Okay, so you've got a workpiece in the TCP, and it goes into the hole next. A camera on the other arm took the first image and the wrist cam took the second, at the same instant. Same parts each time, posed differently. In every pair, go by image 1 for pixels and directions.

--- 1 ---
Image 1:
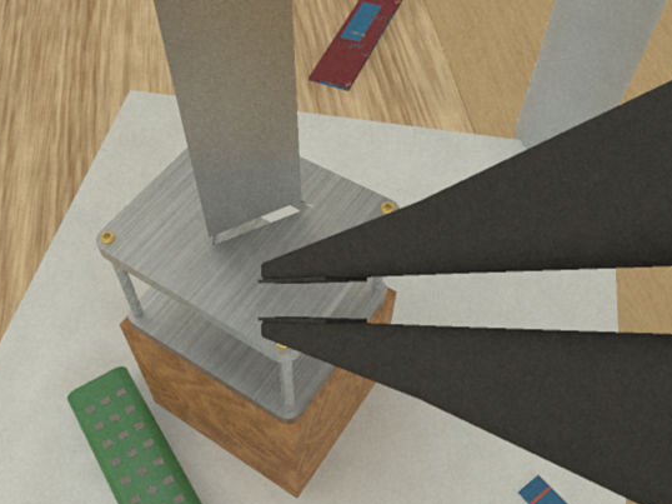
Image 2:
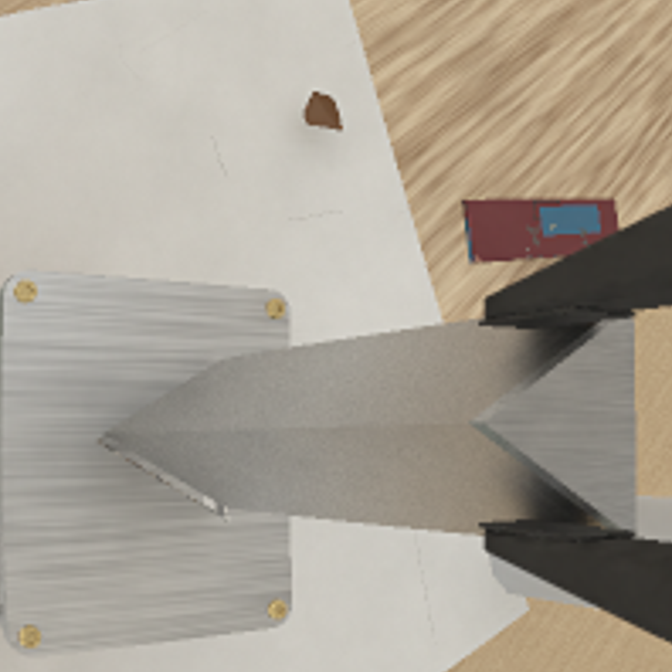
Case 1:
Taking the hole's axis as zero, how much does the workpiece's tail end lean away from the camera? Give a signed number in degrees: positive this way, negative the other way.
0

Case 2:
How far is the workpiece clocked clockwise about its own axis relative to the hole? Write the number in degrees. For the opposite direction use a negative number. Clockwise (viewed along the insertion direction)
0

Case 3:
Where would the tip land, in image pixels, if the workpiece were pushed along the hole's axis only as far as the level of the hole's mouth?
[244, 203]

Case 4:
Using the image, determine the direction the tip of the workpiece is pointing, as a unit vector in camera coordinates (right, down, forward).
[0.06, 0.55, 0.84]

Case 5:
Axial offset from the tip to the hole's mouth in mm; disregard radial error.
1.9 mm

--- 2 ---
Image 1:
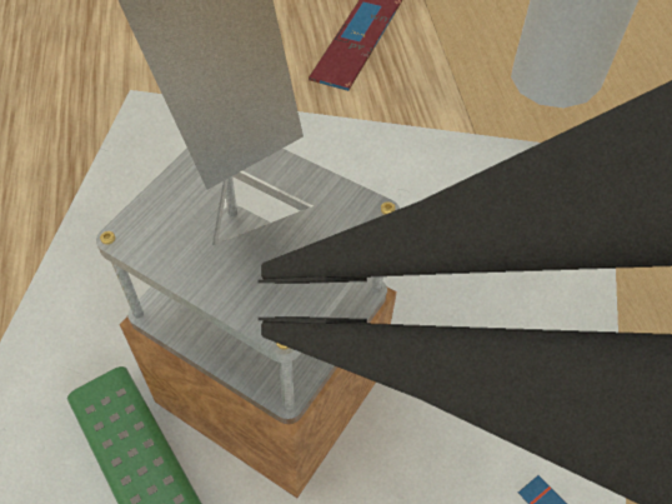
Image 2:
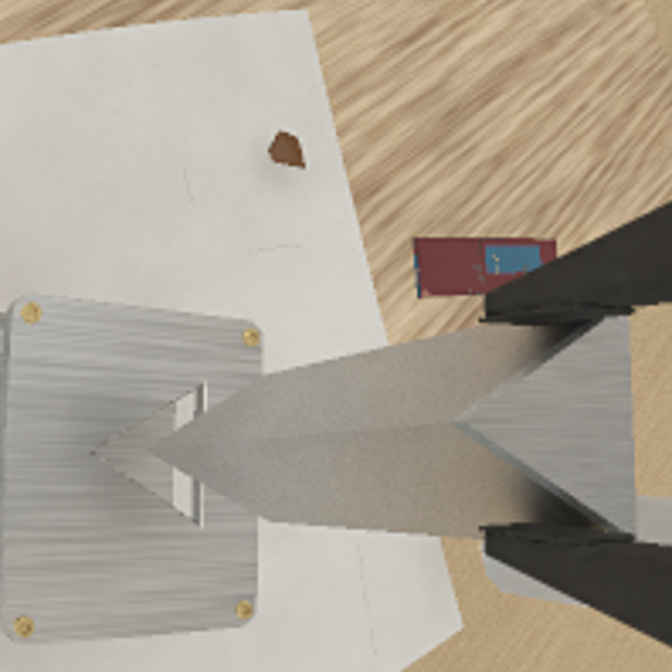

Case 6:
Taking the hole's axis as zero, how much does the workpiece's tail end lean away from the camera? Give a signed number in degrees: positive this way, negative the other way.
-6

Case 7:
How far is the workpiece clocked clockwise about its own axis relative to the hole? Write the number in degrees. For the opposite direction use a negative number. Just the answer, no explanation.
-2

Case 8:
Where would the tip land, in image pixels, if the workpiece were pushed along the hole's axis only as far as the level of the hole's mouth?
[248, 199]

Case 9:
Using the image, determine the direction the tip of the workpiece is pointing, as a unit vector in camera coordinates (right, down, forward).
[0.17, 0.43, 0.89]

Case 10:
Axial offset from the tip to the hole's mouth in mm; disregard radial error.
31.2 mm

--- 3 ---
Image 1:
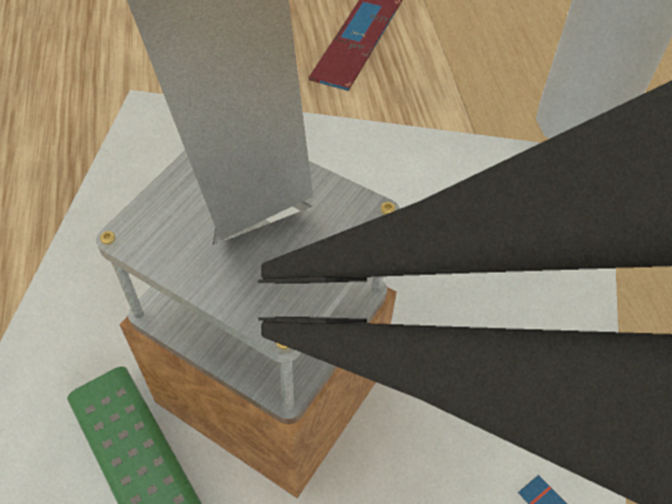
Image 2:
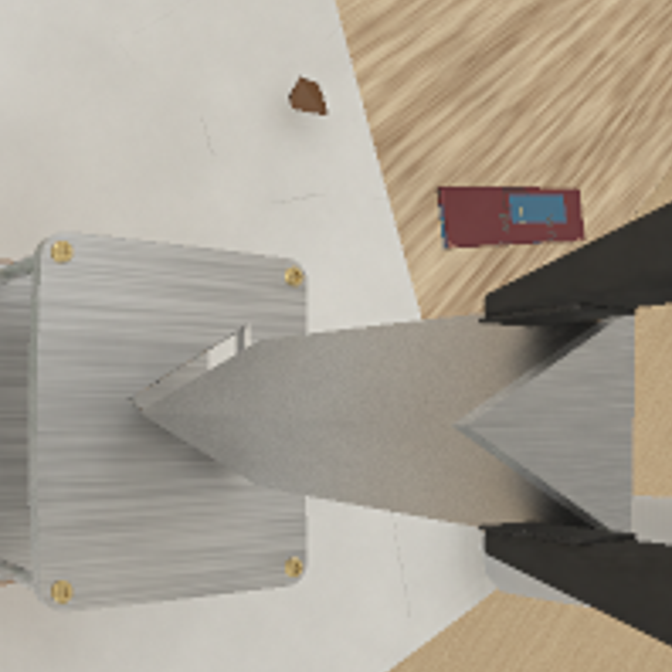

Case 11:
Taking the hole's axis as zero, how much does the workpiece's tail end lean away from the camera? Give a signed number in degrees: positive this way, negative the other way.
-8

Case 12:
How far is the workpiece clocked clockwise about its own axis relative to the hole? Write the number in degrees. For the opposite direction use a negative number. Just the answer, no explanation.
0

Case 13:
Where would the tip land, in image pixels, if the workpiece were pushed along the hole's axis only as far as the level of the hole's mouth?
[256, 208]

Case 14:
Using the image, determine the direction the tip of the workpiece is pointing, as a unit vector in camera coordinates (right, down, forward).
[0.11, 0.41, 0.90]

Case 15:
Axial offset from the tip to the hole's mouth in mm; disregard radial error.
6.2 mm

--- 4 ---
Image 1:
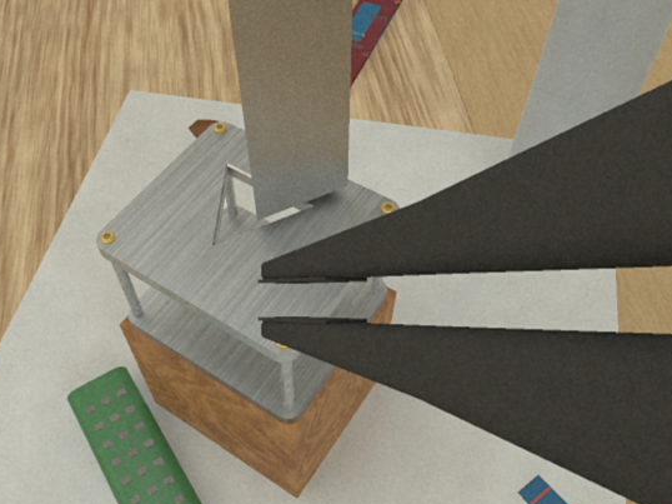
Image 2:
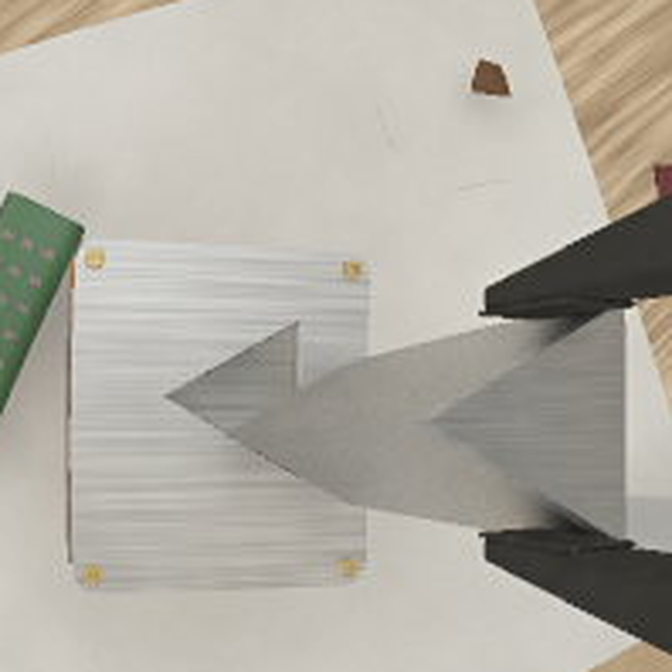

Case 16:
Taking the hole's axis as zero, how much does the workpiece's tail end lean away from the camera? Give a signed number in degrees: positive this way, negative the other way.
3

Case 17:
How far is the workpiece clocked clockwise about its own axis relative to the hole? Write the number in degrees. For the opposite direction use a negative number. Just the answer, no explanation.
0

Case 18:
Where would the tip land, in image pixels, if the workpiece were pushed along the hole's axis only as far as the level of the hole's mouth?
[290, 190]

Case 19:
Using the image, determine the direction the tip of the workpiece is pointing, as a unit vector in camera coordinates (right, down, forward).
[0.06, 0.58, 0.81]

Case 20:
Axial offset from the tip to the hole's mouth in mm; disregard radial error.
2.4 mm

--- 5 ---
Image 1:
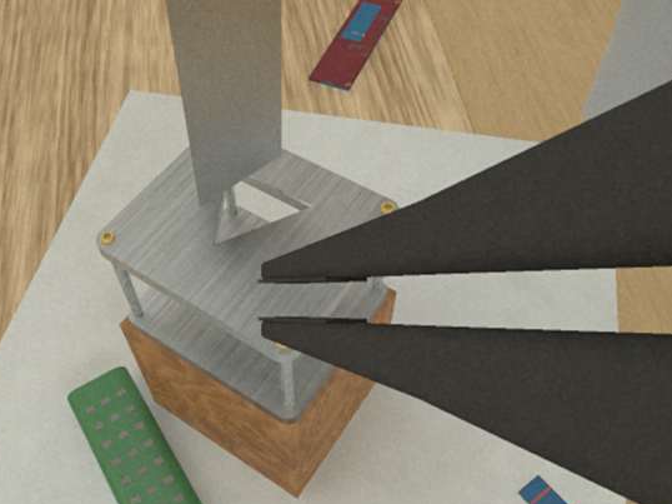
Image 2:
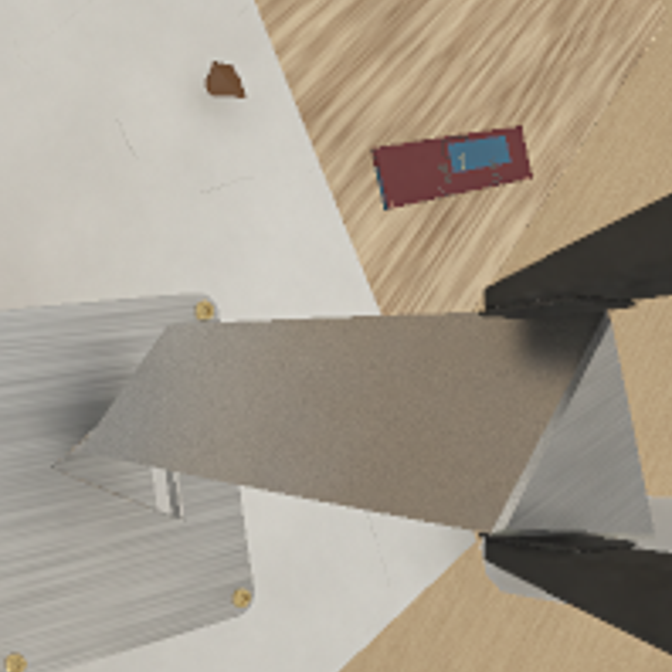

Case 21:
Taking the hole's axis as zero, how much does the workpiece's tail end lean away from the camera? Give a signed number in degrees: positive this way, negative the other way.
-3

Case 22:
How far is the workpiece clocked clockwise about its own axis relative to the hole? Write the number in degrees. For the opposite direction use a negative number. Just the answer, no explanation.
-15

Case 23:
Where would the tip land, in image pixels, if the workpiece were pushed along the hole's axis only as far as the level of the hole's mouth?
[227, 194]

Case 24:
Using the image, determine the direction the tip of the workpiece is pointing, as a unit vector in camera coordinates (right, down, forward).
[0.00, 0.51, 0.86]

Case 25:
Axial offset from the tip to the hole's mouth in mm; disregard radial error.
17.7 mm
